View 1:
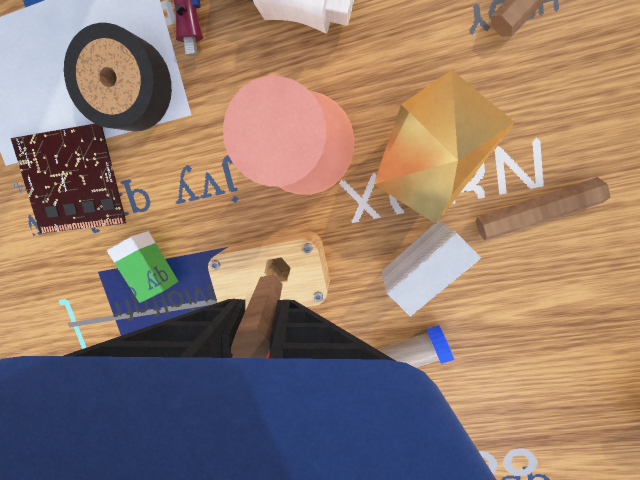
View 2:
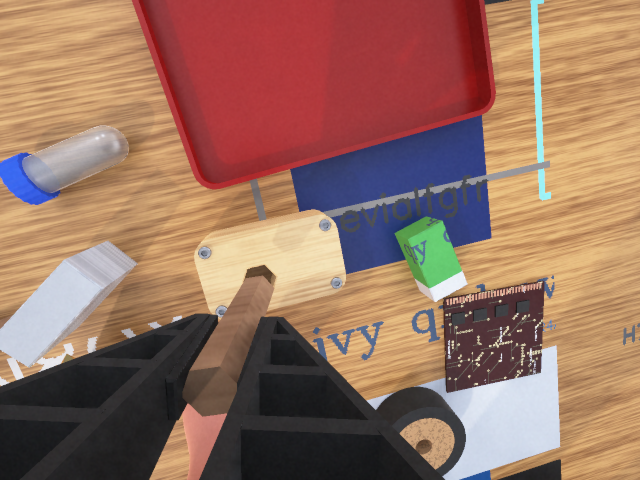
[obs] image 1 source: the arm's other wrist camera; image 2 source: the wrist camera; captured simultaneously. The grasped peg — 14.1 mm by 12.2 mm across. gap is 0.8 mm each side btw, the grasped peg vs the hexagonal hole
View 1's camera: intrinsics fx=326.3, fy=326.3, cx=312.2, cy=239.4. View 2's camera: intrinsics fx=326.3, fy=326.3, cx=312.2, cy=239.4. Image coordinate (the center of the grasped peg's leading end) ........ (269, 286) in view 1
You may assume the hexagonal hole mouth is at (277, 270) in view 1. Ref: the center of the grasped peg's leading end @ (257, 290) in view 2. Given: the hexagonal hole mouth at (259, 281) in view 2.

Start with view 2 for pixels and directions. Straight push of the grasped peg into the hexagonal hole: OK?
Not yet. Swing the grasped peg's tail end 8.9° right and 2.4° to the near side, pivoting on its tip. Shift the grasped peg 0.7 mm right and 2.3 mm to the far side. Then slide it straight in.
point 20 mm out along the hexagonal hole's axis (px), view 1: (267, 282)
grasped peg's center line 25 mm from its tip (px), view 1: (263, 306)
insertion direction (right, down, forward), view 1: [0.13, -0.22, 0.97]
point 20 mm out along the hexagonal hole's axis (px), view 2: (259, 296)
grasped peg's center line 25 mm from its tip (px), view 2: (244, 319)
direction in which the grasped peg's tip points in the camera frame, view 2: [0.01, -0.23, 0.97]
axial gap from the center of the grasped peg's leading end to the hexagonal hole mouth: 19.3 mm
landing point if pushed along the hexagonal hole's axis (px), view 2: (258, 276)
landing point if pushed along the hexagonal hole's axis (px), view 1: (278, 274)
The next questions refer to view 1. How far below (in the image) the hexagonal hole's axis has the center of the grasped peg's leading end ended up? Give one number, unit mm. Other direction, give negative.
2.4
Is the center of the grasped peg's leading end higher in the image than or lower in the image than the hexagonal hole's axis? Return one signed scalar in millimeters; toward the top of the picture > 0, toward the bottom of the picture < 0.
-2.4
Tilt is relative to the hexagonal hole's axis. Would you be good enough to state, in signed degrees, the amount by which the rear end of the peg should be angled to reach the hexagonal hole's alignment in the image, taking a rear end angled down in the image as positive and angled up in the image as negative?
+1.8°
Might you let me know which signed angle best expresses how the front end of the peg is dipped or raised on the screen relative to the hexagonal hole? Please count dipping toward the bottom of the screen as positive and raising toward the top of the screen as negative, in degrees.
+1.8°
